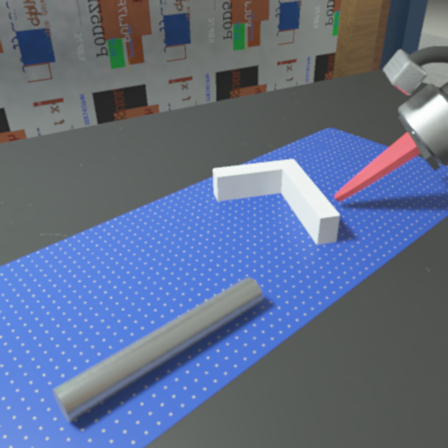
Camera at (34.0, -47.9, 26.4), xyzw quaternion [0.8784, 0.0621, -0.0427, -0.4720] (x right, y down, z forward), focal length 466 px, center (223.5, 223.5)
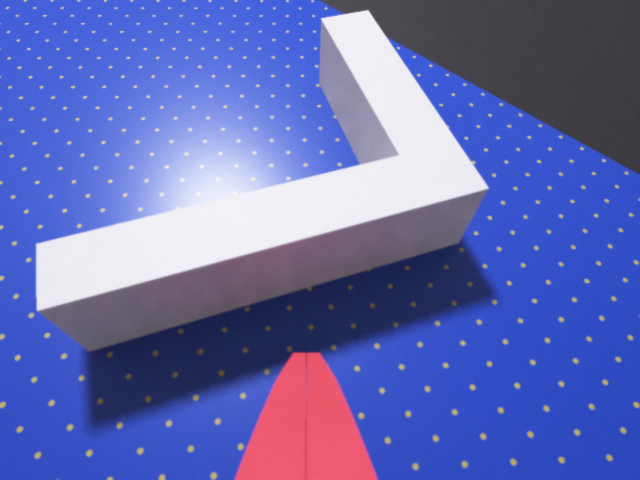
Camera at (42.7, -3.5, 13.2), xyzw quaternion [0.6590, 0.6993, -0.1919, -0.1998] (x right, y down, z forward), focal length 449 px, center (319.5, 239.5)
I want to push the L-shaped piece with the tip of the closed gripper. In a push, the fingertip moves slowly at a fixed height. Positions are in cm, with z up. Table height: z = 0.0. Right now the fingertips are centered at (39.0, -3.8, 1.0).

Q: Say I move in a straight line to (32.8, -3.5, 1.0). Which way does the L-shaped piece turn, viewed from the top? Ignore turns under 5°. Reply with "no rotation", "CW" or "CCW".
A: no rotation

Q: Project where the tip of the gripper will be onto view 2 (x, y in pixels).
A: (325, 186)
